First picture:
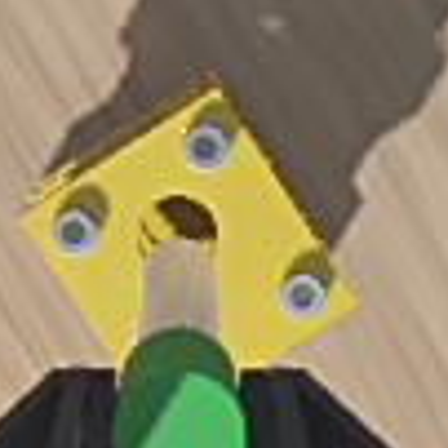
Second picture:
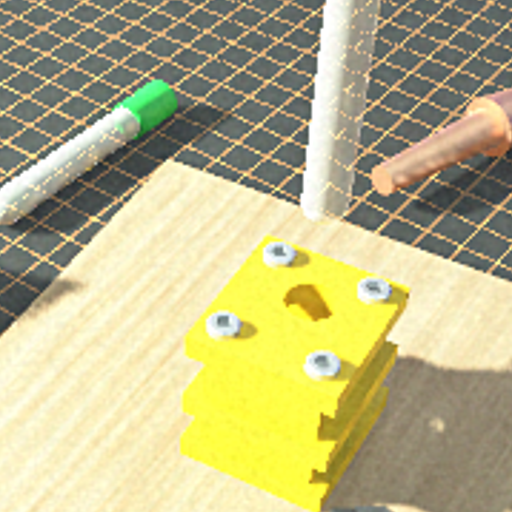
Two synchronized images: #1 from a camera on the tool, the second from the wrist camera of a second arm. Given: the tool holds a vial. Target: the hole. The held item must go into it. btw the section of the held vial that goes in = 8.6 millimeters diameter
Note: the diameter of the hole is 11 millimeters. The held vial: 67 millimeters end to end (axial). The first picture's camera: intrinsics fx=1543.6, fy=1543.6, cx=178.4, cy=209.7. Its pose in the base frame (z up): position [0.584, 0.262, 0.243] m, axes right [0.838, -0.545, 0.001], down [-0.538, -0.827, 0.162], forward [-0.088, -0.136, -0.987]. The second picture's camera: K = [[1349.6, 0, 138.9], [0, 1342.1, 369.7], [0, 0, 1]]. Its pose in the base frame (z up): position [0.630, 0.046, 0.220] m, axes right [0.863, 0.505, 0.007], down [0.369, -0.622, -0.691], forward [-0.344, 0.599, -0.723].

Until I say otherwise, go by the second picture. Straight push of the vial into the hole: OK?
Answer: Yes. It's lined up and straight, so guide it straight in.

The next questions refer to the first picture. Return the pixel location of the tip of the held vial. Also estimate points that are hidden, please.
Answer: [178, 266]

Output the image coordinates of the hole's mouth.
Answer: [177, 235]

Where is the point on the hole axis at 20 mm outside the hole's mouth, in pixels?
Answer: [177, 265]

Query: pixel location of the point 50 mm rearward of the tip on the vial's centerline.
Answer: [178, 378]

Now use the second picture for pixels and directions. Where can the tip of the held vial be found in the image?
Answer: [323, 219]

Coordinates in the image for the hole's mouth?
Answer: [311, 301]

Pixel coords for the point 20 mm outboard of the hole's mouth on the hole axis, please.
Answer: [322, 223]

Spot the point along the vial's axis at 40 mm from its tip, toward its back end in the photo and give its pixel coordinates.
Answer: [348, 31]

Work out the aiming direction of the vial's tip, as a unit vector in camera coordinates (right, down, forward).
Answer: [-0.01, 0.69, 0.72]

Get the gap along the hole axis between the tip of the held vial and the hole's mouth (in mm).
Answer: 21.1 mm

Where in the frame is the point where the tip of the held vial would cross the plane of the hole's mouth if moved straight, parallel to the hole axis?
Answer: [311, 301]

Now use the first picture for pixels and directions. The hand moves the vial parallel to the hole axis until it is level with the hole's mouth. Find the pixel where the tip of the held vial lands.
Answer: [178, 235]
